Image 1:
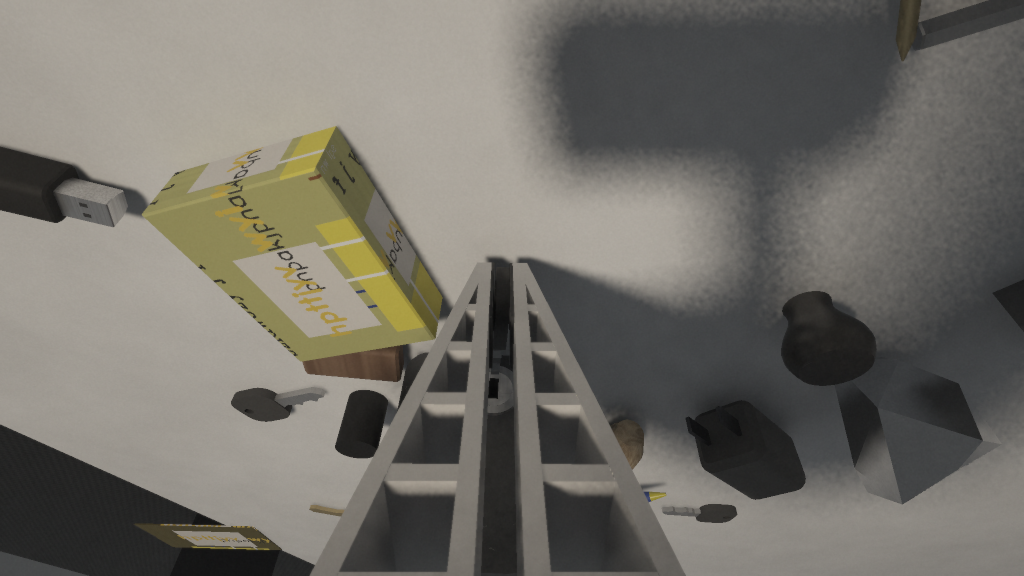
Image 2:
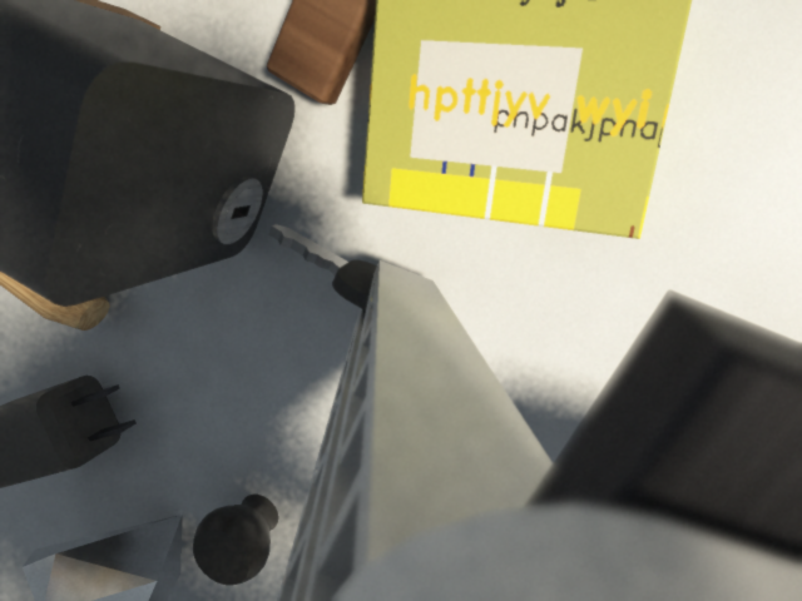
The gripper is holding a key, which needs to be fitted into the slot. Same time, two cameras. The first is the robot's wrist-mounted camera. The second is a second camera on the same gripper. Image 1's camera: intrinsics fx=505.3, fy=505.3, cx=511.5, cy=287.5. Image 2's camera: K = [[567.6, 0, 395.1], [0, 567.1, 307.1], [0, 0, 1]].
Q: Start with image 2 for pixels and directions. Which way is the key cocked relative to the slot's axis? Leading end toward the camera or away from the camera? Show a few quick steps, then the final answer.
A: Leading end at (272, 229)
20 mm back along its center line: (337, 267)
If it were straight, that would be at (337, 264)
The difference has a component of 0.9 px away from the camera
At about 1.05 px/mm, that's 0.9 / 1.05 = 0.9 mm
Its rear end leans asin(0.9 / 20) = 3° that way, so its leading end points toward the camera
So: toward
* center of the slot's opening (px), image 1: (493, 388)
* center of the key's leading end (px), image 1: (495, 371)
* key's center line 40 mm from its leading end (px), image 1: (502, 288)
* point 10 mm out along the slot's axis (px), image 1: (493, 372)
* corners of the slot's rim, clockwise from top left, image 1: (489, 378), (498, 378), (497, 398), (487, 398)
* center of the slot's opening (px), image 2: (240, 212)
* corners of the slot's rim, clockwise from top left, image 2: (234, 207), (250, 204), (247, 216), (230, 219)
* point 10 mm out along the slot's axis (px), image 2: (272, 229)
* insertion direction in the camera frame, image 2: [-0.87, -0.47, 0.15]
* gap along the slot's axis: 9.6 mm
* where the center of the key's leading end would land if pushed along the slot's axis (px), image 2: (241, 213)
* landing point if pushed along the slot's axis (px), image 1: (494, 386)

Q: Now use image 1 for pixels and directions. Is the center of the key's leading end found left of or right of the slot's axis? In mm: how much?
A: right, 0.4 mm

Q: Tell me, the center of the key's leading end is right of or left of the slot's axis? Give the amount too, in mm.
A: right, 0.4 mm
